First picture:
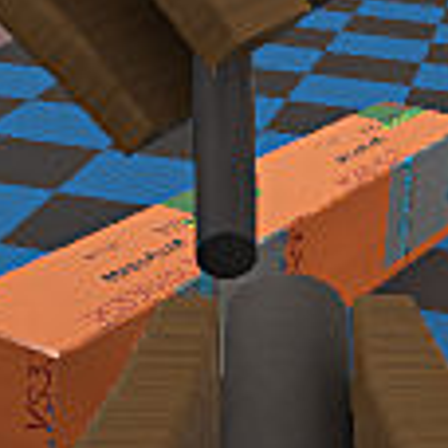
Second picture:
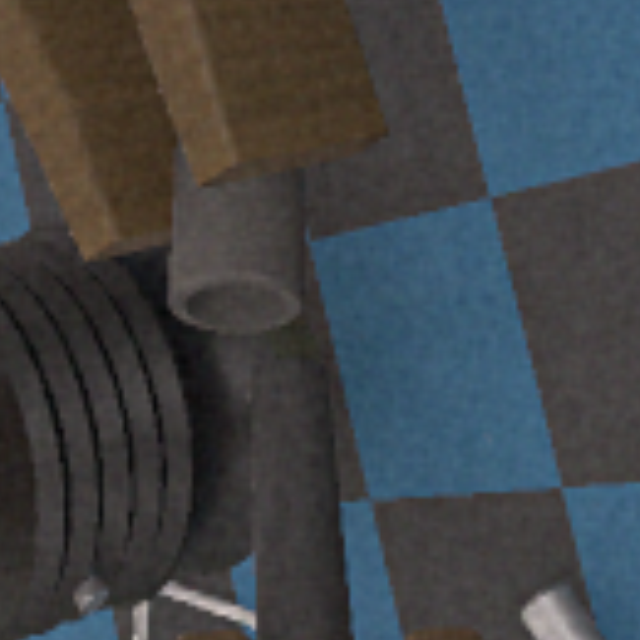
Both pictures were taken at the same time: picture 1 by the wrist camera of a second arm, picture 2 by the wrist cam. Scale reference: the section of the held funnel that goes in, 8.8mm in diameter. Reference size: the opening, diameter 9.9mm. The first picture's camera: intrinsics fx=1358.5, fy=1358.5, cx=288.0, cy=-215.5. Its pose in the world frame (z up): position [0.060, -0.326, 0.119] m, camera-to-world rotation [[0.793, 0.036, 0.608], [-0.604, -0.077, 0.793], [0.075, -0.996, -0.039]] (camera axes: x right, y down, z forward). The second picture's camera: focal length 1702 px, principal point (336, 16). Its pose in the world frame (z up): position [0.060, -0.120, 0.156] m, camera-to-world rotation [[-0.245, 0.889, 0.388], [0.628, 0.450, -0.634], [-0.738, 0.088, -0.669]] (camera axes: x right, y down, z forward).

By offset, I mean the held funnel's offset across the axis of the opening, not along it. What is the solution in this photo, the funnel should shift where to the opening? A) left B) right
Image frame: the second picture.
A

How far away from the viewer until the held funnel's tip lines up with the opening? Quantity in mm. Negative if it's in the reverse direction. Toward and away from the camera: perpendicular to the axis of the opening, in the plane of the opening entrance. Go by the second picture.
4.7

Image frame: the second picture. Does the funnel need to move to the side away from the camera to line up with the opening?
Yes
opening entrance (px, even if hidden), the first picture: (286, 312)
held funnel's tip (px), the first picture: (226, 256)
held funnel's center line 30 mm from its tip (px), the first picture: (223, 85)
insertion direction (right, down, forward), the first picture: [0.01, 0.48, -0.88]
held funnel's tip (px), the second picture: (288, 373)
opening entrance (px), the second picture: (236, 306)
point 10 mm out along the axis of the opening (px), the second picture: (234, 407)
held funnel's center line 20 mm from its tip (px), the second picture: (302, 599)
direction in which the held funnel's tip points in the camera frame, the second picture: [-0.08, -0.82, 0.57]
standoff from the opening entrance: 8.7 mm
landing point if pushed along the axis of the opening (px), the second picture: (288, 285)
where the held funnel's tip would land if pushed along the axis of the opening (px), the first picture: (224, 320)

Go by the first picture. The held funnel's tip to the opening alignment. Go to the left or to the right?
right

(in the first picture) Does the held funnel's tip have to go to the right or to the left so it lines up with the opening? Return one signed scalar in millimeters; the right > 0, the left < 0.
6.6
